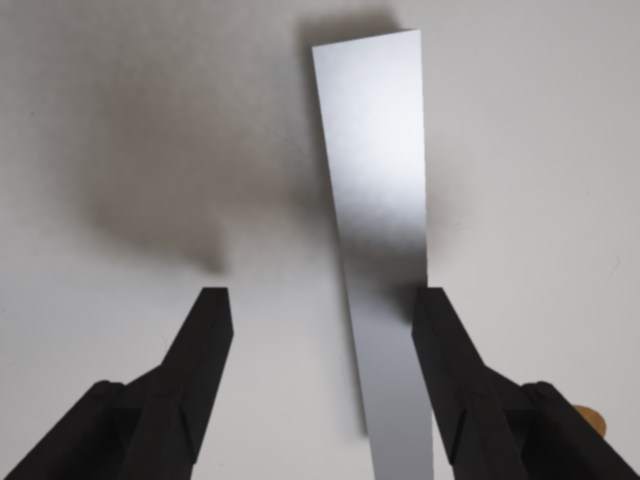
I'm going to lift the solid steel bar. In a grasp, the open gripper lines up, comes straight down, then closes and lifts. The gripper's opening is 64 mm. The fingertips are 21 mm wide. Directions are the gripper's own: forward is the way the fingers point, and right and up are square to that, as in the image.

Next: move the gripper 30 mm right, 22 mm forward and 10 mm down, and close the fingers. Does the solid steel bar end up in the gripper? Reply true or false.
true

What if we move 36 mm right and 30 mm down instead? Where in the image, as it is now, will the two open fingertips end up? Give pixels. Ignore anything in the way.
(332, 373) and (499, 374)

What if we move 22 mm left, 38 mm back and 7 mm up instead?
(117, 380) and (362, 380)

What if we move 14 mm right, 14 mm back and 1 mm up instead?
(266, 336) and (466, 337)

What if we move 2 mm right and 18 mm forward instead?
(245, 282) and (409, 282)

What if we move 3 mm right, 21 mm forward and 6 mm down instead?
(250, 291) and (408, 291)

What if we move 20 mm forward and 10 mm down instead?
(243, 301) and (401, 301)
